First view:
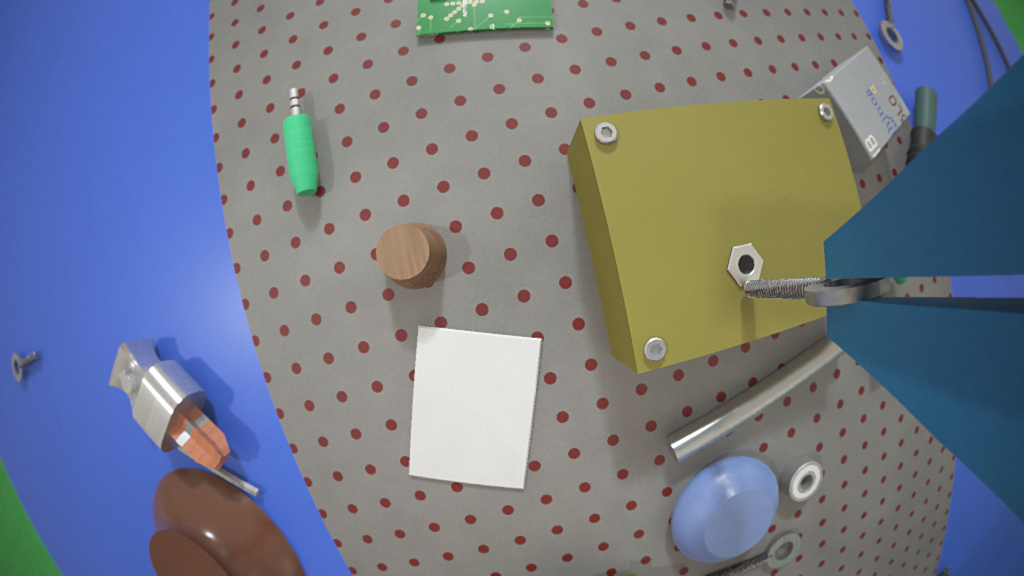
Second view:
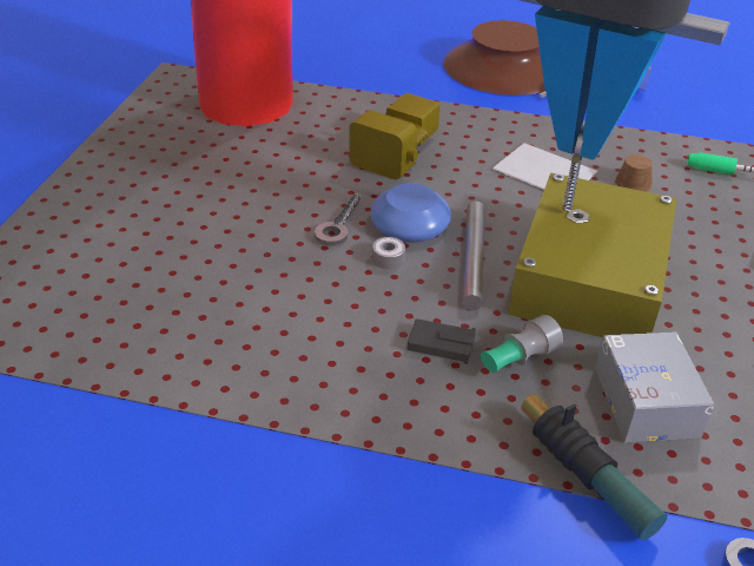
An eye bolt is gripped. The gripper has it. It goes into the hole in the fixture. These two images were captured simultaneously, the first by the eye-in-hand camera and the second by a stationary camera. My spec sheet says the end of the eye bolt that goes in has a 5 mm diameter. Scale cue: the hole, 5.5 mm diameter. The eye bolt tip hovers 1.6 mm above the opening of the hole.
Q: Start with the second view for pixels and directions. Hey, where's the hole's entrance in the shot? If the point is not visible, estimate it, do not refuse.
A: (578, 215)

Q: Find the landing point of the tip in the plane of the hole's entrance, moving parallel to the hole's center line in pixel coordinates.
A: (566, 211)

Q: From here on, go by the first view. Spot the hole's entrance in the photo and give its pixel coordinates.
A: (746, 264)

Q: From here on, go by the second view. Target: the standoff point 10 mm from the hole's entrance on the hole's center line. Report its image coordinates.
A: (581, 199)

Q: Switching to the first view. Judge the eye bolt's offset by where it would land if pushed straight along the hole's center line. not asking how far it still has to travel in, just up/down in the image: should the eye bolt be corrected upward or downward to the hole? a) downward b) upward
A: b

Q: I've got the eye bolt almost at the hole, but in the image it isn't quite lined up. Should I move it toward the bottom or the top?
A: top

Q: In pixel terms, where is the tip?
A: (750, 288)

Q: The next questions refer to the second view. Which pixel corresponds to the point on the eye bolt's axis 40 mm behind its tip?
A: (580, 142)

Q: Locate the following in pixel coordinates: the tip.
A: (566, 208)

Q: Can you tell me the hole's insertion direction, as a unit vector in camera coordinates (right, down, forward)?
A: [-0.03, 0.77, 0.64]

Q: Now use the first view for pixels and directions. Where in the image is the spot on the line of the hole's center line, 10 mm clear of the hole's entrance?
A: (766, 262)

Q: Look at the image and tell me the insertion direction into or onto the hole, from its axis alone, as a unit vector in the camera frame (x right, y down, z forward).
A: [0.00, 0.00, 1.00]

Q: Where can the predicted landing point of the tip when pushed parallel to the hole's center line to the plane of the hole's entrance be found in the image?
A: (747, 288)

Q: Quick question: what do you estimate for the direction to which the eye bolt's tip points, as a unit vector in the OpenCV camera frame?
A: [0.00, 0.00, 1.00]
